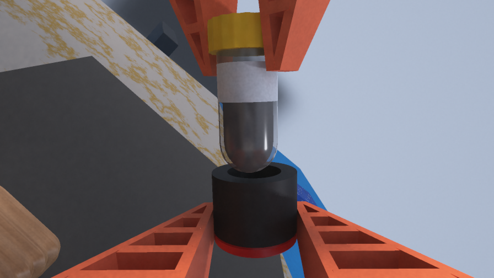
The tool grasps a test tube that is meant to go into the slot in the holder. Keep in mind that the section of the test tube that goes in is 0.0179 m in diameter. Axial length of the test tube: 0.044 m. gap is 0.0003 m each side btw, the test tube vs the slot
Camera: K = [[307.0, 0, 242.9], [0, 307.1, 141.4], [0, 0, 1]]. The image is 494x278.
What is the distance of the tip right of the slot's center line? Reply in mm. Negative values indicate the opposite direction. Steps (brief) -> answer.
Tip at (249, 171), slot at (254, 170)
Gap along the axis ≈ 2.3 mm
Pushed straight in, it lands at (249, 178)
Its miss has a component of 4.9 px left
Scale that way ≈ 3.05 px/mm
Offset = 4.9 / 3.05 = 1.6 mm
Answer: -1.6
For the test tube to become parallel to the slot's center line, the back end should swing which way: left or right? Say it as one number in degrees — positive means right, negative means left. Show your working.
Tip at (249, 171)
30 mm back along its center line: (247, 72)
If it were straight, that would be at (247, 72)
The difference has a component of 0.0 px right
At about 3.38 px/mm, that's 0.0 / 3.38 = 0.0 mm
Its back end leans asin(0.0 / 30) = 0° that way
Answer: 0
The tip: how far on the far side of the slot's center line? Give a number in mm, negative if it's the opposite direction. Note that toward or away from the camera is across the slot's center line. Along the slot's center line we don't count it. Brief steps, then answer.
Tip at (249, 171), slot at (254, 170)
Gap along the axis ≈ 2.3 mm
Pushed straight in, it lands at (249, 178)
Its miss has a component of 7.4 px towards the camera
Scale that way ≈ 0.82 px/mm
Offset = 7.4 / 0.82 = 9.0 mm
Answer: -9.0
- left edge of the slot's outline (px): (227, 171)
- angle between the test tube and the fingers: 0°
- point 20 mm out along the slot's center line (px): (253, 112)
